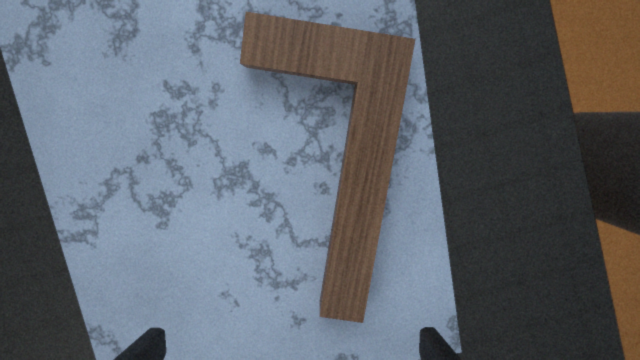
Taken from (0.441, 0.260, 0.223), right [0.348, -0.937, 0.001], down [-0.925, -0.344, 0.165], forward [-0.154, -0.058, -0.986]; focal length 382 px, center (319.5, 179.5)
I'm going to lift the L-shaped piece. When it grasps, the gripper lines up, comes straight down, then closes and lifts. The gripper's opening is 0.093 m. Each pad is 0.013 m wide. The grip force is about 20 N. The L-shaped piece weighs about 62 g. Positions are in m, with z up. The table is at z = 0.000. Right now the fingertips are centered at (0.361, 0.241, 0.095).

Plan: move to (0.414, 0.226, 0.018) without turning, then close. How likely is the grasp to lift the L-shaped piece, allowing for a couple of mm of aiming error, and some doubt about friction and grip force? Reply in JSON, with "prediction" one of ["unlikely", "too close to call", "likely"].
{"prediction": "too close to call"}

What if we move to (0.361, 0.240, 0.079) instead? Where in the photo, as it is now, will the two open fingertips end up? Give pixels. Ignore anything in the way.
(184, 320) and (412, 319)

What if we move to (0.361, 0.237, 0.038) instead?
(217, 280) and (398, 280)

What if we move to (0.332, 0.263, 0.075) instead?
(114, 357) and (333, 357)
